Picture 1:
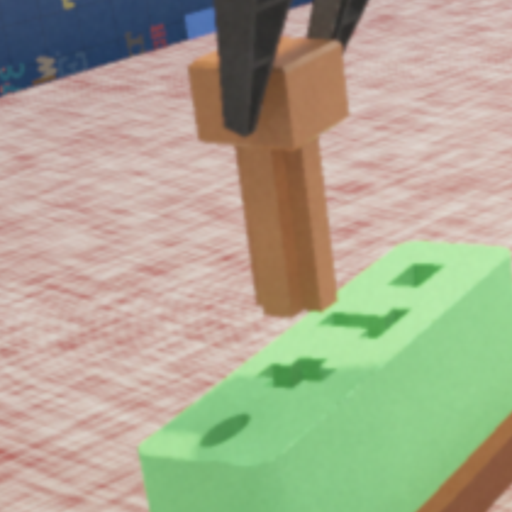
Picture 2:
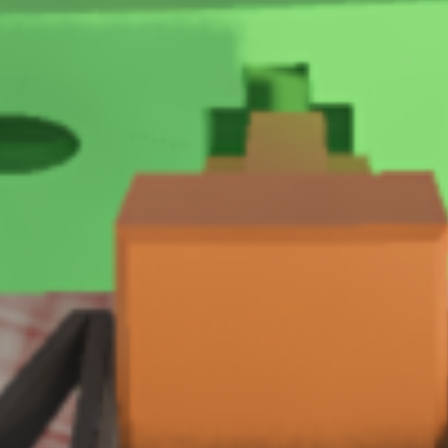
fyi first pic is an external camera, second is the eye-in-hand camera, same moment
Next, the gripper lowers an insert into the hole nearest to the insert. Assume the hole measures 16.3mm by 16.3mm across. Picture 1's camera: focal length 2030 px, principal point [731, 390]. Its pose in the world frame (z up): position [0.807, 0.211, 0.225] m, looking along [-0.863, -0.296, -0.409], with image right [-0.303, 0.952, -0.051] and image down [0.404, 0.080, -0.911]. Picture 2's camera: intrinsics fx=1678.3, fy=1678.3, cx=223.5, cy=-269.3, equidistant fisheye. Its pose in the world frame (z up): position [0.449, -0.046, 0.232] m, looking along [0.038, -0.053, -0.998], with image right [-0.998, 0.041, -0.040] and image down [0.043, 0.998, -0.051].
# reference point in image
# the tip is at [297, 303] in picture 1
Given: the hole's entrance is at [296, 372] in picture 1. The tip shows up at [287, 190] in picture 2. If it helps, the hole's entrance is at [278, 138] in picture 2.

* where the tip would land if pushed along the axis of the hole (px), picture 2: [288, 157]
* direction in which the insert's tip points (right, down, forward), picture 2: [0.04, 0.03, 1.00]
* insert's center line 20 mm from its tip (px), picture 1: [286, 215]
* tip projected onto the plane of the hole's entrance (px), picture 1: [307, 371]
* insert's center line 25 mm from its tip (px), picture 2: [285, 260]
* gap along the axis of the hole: 16 mm
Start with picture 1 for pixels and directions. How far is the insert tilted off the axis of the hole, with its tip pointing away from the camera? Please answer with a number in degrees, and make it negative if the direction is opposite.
1
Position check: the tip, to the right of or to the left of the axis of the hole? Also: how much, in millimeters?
2 mm right
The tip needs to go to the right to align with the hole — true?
no
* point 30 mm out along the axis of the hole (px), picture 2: [275, 200]
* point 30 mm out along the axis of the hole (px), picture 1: [276, 243]
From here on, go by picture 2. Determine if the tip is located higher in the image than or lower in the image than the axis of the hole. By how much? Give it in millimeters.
2 mm lower
